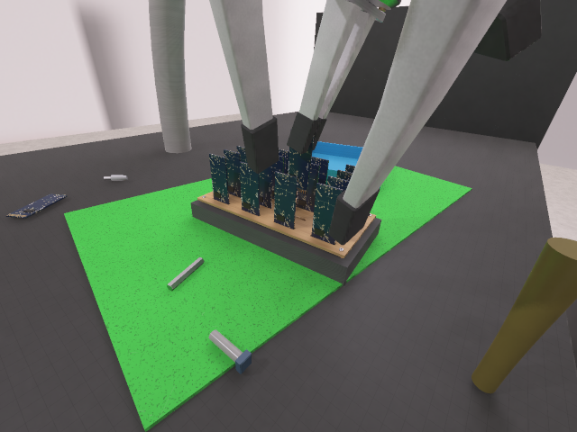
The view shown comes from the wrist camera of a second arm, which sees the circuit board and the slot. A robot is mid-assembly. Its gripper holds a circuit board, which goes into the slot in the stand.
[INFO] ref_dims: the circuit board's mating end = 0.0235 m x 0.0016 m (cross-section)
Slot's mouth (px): (295,216)
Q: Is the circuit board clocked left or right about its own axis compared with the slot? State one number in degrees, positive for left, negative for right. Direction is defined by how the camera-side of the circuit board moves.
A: +2
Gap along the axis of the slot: 3.00 cm
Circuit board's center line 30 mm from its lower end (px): (299,163)
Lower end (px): (296,190)
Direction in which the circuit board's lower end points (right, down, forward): [-0.06, 0.81, 0.59]
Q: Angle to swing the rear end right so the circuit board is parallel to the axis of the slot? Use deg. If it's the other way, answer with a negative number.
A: -1
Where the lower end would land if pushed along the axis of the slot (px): (295,216)
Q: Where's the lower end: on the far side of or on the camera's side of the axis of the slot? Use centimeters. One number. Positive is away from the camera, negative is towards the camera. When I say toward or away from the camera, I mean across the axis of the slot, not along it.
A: -0.02
